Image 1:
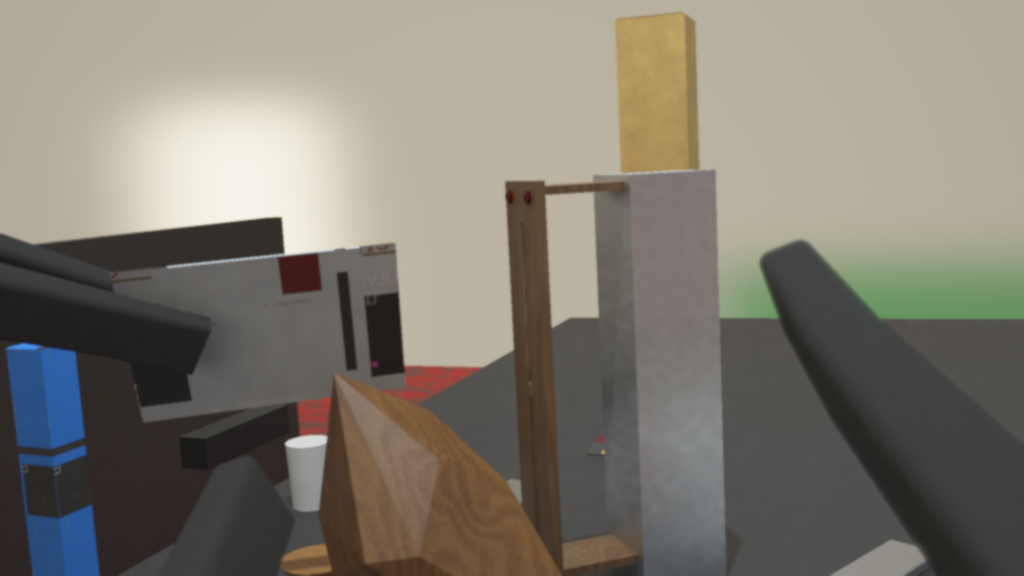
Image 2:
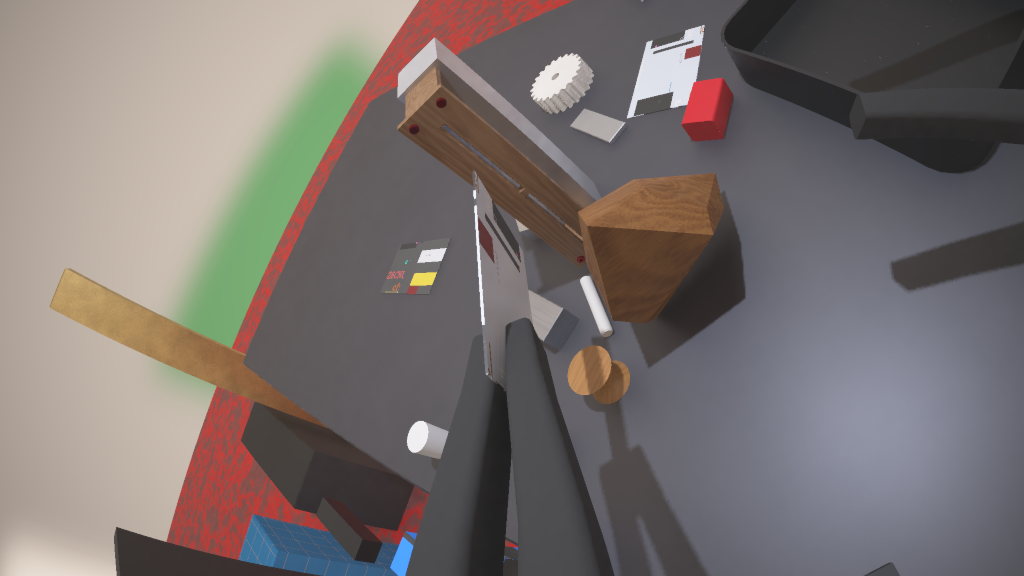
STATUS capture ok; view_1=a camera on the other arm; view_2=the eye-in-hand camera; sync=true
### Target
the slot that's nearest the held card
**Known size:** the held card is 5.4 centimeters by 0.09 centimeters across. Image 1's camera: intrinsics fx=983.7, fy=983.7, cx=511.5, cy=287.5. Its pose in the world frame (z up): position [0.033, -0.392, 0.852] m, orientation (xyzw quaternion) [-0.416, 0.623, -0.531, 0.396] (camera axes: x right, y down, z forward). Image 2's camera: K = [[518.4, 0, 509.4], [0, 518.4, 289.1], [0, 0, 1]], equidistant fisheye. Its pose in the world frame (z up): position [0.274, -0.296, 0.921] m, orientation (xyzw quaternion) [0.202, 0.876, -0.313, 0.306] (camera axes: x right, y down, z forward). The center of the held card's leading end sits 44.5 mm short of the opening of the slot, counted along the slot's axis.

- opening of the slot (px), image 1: (525, 304)
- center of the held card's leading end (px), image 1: (401, 317)
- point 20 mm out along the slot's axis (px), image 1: (470, 309)
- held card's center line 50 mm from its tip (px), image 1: (245, 336)
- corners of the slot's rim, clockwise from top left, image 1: (520, 223), (522, 224), (530, 383), (528, 382)
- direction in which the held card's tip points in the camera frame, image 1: [0.97, -0.11, 0.20]
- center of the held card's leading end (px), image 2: (499, 214)
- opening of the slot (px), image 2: (484, 159)
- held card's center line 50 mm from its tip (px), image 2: (510, 314)
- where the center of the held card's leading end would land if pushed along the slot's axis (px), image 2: (486, 158)
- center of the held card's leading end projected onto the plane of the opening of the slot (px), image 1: (526, 304)
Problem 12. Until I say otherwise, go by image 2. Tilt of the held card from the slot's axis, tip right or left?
right
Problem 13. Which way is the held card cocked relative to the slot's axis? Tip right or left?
right
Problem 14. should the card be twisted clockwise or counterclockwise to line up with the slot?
counterclockwise
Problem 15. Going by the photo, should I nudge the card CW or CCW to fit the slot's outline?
Nudge it 20° CCW.
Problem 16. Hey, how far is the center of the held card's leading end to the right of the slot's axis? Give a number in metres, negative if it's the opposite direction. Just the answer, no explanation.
+0.001
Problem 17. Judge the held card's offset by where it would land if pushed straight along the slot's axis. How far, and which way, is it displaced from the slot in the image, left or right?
1 mm right
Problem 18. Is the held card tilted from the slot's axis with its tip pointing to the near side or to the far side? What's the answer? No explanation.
near side
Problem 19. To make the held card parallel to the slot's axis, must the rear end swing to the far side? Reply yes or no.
no
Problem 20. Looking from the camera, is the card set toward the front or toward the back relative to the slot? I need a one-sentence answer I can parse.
It is set toward the front.
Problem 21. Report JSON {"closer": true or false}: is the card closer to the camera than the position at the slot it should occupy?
{"closer": true}
